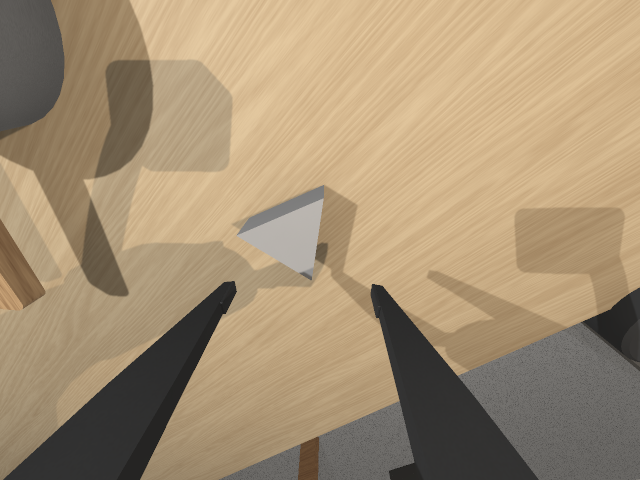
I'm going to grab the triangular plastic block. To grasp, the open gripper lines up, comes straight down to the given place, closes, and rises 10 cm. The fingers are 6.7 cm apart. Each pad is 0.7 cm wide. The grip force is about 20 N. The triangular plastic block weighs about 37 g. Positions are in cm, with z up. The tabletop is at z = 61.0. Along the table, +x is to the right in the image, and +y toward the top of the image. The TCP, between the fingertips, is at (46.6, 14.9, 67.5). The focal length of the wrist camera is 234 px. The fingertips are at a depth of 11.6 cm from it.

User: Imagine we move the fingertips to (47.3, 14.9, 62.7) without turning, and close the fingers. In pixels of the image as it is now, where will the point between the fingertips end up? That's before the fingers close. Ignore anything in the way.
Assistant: (318, 241)

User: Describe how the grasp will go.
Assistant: A finger hits the triangular plastic block on the way in.

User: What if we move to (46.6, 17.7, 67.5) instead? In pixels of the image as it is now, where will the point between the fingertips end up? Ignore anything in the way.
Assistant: (301, 239)

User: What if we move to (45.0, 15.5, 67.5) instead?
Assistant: (268, 277)

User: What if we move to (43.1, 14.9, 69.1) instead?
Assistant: (220, 310)
